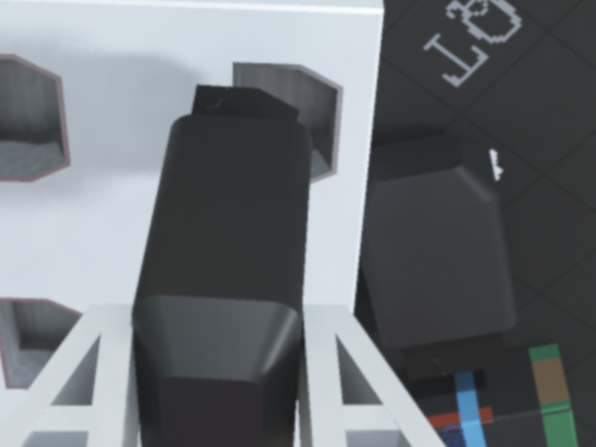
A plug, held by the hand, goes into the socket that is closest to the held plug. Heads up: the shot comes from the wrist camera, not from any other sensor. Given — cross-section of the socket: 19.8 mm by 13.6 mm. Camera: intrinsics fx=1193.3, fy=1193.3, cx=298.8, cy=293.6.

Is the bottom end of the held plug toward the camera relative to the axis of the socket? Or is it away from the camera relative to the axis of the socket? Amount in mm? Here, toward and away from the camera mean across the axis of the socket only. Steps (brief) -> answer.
Tip at (247, 148), socket at (286, 129)
Gap along the axis ≈ 8.5 mm
Pushed straight in, it lands at (249, 112)
Its miss has a component of 16.1 px toward the camera
Scale that way ≈ 5.96 px/mm
Offset = 16.1 / 5.96 = 2.7 mm
Final answer: toward, 2.7 mm

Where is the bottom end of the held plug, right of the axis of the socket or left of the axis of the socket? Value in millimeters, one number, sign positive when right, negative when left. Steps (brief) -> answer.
Tip at (247, 148), socket at (286, 129)
Gap along the axis ≈ 8.5 mm
Pushed straight in, it lands at (249, 112)
Its miss has a component of 37.5 px left
Scale that way ≈ 7.16 px/mm
Offset = 37.5 / 7.16 = 5.2 mm
Final answer: -5.2

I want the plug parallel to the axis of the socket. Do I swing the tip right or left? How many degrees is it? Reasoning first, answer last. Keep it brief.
Tip at (247, 148)
30 mm back along its center line: (227, 301)
If it were straight, that would be at (240, 301)
The difference has a component of 12.2 px left
At about 8.7 px/mm, that's 12.2 / 8.7 = 1.4 mm
Its tail end leans asin(1.4 / 30) = 3° that way, so its tip points right
Final answer: left, 3°
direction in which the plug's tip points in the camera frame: [0.04, -0.68, 0.73]
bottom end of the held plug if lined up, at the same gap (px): (286, 165)
